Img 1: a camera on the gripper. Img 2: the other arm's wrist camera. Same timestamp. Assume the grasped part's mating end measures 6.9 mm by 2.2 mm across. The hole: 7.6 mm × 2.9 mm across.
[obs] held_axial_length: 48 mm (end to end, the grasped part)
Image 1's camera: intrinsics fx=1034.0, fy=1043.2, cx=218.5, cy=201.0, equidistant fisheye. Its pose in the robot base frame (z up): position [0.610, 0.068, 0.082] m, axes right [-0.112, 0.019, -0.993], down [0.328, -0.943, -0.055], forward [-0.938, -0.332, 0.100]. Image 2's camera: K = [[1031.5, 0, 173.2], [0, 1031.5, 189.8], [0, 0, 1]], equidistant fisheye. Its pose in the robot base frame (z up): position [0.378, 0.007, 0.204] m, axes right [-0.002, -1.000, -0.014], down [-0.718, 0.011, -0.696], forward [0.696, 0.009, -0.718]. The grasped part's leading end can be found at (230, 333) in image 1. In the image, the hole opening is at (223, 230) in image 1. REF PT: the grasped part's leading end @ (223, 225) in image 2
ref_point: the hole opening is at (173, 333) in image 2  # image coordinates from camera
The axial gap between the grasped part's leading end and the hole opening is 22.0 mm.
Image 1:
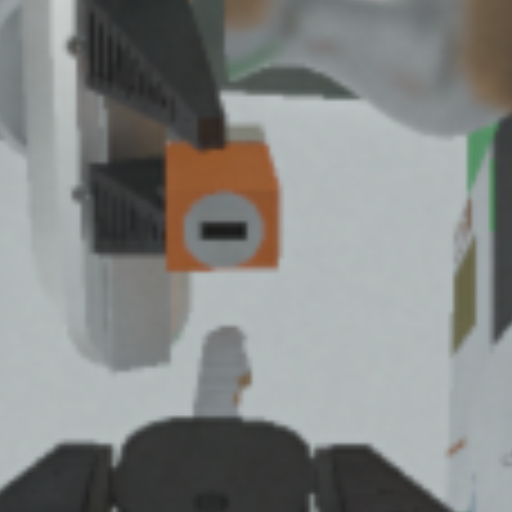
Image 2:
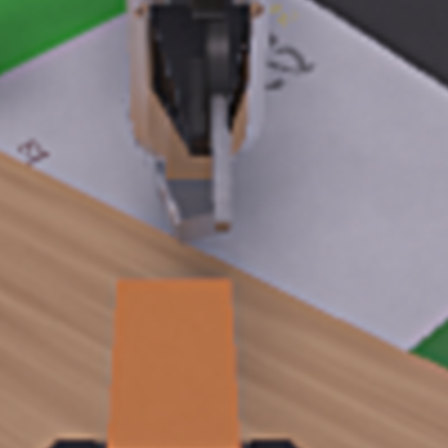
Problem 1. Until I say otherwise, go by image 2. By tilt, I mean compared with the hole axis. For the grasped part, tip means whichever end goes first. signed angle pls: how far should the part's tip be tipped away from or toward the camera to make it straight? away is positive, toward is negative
-6°
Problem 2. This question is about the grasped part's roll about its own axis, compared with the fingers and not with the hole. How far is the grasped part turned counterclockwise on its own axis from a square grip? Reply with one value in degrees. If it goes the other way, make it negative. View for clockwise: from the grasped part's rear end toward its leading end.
0
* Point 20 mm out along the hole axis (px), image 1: (229, 281)
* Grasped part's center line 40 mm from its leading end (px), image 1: (212, 496)
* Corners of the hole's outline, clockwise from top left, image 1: (199, 222), (246, 222), (246, 239), (199, 239)
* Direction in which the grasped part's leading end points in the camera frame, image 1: [0.06, -0.33, 0.94]
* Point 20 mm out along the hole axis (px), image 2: (173, 234)
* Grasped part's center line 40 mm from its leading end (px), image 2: (215, 63)
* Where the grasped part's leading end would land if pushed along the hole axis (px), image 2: (229, 333)
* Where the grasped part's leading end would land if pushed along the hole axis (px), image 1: (223, 272)
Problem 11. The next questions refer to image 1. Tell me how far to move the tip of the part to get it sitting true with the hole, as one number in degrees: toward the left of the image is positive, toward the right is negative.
6°
